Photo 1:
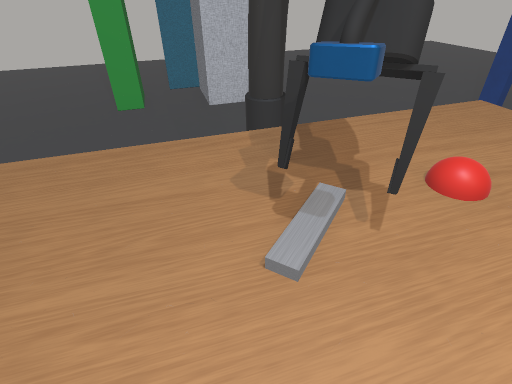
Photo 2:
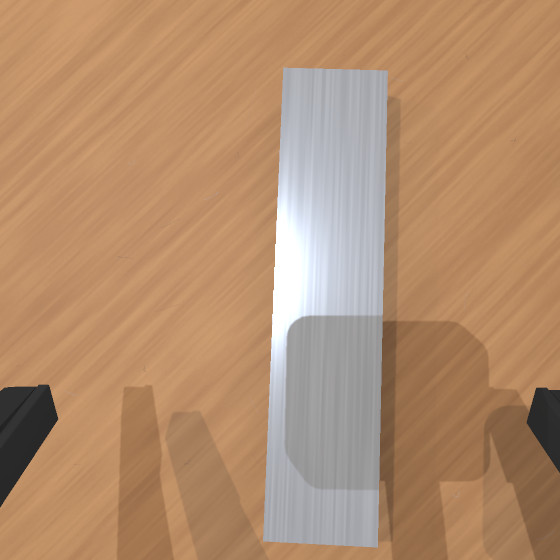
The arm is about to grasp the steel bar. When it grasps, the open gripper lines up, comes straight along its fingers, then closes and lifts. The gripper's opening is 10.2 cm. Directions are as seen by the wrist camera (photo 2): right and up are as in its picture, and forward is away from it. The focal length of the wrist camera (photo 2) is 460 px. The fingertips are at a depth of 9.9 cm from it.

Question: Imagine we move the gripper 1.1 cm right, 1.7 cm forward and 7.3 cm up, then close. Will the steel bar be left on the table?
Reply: Yes.

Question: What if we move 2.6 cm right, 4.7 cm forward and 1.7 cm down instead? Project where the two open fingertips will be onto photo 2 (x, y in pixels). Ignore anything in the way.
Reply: [207, 414] and [529, 416]
